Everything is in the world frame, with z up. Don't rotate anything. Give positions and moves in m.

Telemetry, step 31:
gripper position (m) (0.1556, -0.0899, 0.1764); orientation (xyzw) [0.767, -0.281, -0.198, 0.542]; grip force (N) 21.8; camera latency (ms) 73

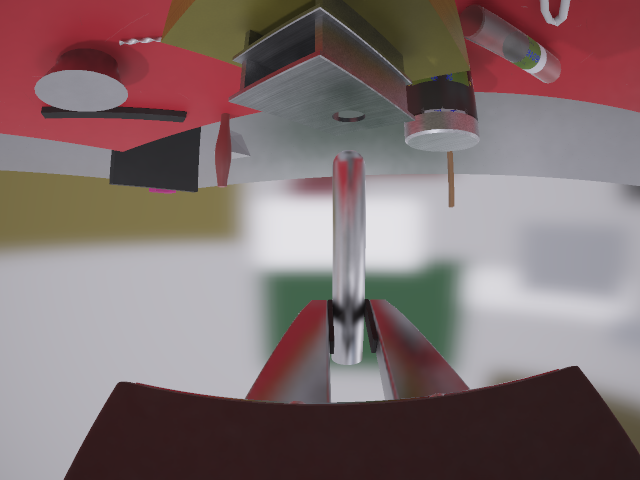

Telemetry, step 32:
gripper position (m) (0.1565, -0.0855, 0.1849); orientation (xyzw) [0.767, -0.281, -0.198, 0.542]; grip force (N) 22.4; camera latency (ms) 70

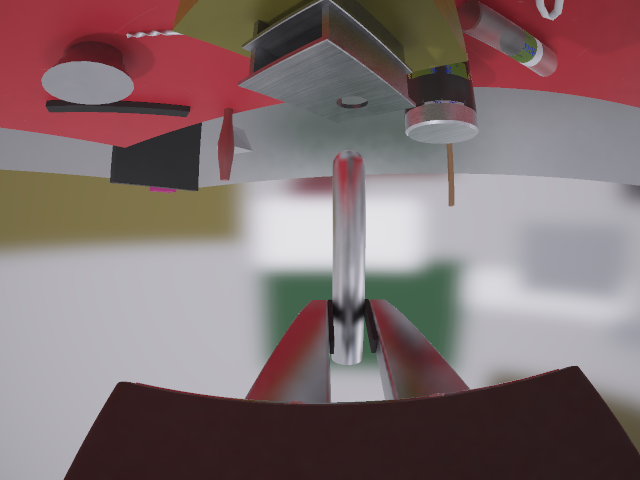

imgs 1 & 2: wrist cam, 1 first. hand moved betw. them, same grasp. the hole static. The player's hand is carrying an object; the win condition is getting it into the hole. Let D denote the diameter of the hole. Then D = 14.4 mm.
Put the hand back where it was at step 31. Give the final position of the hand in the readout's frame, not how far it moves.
(0.1556, -0.0899, 0.1764)

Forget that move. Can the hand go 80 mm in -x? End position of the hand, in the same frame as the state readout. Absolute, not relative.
(0.0765, -0.0855, 0.1849)
